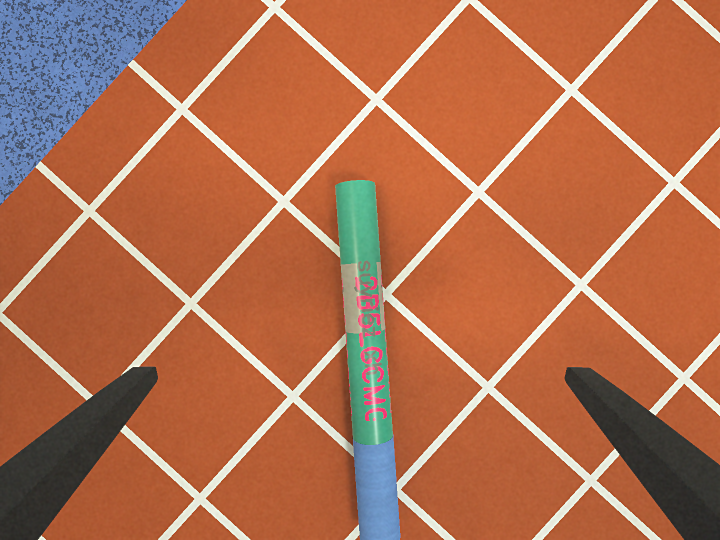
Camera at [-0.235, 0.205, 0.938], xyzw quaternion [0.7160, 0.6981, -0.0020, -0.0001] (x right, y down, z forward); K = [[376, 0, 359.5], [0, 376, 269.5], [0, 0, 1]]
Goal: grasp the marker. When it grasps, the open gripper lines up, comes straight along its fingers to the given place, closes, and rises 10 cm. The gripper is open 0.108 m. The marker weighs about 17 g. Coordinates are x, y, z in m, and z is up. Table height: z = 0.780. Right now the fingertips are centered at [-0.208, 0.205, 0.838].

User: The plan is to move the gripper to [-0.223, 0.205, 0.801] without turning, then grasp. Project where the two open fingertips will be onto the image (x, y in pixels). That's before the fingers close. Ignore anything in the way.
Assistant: [212, 305] and [509, 305]

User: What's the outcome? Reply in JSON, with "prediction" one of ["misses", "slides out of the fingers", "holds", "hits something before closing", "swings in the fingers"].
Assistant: {"prediction": "misses"}

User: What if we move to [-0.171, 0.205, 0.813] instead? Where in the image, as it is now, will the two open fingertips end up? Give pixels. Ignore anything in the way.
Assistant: [201, 462] and [526, 462]
